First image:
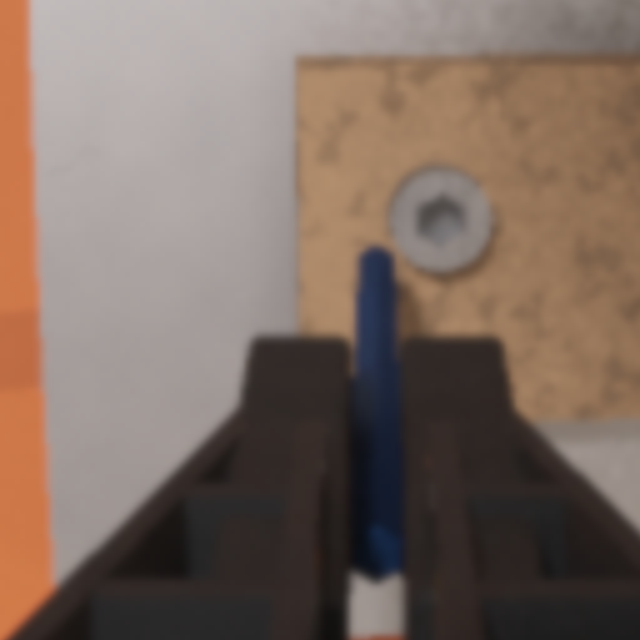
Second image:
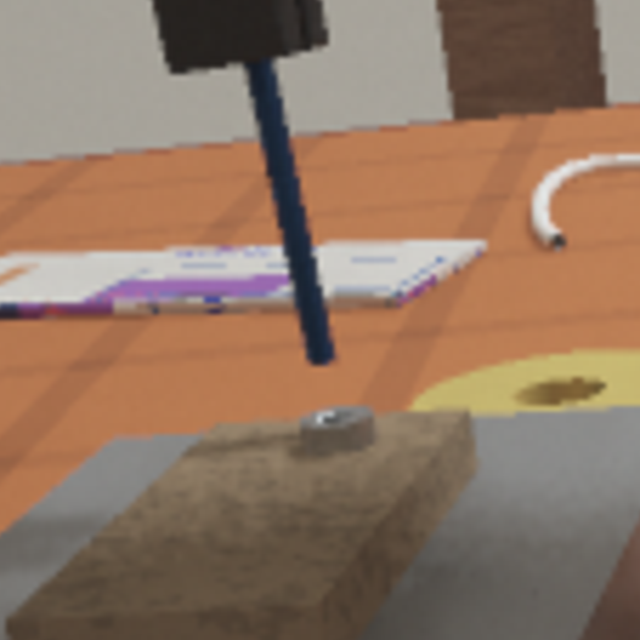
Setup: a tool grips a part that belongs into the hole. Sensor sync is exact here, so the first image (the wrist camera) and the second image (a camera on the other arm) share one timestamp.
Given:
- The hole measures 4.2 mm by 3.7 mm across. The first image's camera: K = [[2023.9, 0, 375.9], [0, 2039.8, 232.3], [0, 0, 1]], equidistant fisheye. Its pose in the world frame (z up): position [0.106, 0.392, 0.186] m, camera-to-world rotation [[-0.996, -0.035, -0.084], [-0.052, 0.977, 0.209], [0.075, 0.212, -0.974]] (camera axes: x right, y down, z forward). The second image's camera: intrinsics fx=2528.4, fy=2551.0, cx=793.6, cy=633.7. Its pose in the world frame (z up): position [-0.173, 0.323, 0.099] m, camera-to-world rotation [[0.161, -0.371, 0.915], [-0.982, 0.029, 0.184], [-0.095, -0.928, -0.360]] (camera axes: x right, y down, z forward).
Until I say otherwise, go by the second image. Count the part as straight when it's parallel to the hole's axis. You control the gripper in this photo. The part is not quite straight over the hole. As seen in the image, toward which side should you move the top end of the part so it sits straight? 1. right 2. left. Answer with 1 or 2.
1
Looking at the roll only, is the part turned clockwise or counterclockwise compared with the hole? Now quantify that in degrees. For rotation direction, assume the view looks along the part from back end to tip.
Unclear from this view: probably between 23.0° clockwise and 5.0° counterclockwise. A closer look or another angle would help.
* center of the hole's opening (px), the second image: [336, 416]
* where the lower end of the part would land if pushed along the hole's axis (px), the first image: [372, 251]
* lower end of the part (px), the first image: [376, 264]
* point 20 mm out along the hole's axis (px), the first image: [470, 278]
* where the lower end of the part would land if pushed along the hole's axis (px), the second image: [329, 403]
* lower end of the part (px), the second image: [322, 363]
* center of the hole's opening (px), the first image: [441, 221]
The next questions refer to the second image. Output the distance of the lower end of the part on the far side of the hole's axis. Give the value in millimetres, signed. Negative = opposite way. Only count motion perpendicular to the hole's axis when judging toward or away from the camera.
+6.2
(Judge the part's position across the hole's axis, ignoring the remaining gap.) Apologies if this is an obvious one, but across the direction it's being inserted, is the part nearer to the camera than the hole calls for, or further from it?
further
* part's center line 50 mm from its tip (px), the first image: [376, 529]
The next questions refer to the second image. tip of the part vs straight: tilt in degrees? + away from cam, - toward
-5.4°
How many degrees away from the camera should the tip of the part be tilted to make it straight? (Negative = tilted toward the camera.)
5.4°
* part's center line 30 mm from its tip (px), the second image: [265, 96]
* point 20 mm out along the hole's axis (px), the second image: [306, 239]
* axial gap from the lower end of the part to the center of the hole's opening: 4.6 mm
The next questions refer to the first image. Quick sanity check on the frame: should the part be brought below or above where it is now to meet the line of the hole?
Above
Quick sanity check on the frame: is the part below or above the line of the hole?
Below
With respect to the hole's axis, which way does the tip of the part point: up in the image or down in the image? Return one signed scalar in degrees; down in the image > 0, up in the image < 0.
-4.2
